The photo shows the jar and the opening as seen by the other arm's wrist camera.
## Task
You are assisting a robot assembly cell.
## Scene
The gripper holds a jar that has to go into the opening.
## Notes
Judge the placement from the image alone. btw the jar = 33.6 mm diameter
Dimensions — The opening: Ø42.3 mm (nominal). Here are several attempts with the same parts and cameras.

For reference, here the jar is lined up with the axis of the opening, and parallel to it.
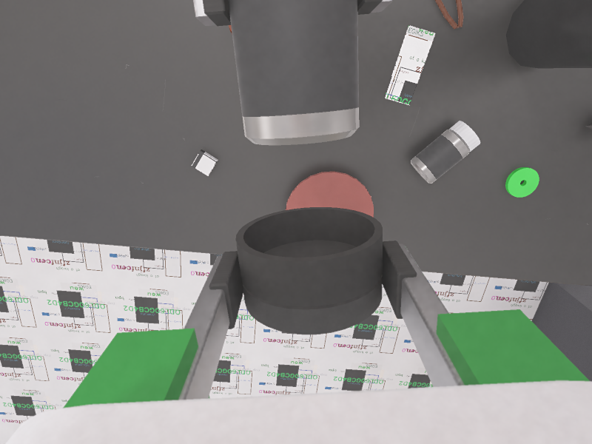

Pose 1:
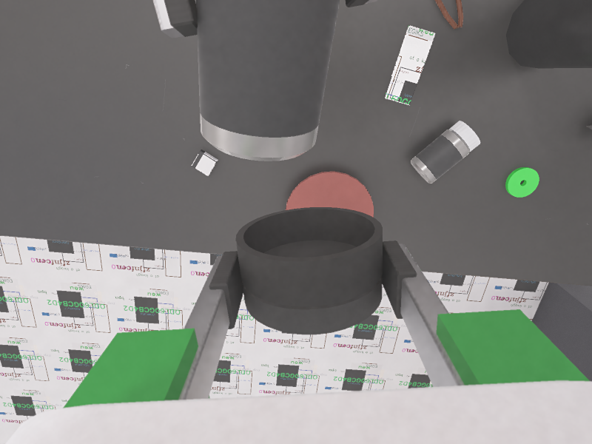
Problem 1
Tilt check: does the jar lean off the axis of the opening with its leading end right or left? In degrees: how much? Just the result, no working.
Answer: Left, 10.6°
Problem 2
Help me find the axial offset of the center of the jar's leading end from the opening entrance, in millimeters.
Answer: 30 mm

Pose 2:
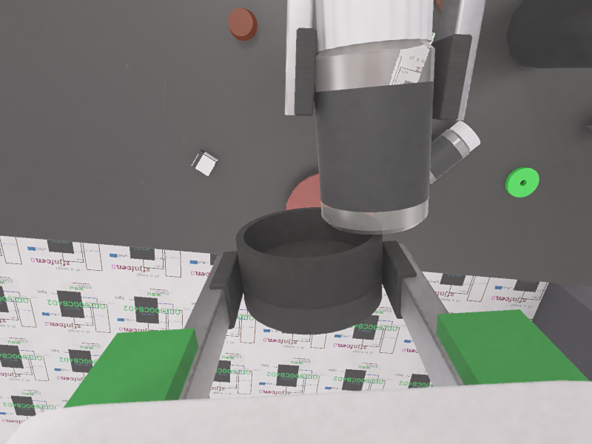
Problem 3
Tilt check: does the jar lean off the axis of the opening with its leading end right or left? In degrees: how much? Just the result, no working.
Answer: Right, 0.5°
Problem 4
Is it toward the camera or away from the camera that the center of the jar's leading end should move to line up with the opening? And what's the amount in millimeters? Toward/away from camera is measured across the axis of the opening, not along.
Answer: Toward, 4 mm
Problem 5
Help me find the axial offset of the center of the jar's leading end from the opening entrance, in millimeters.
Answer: 2 mm
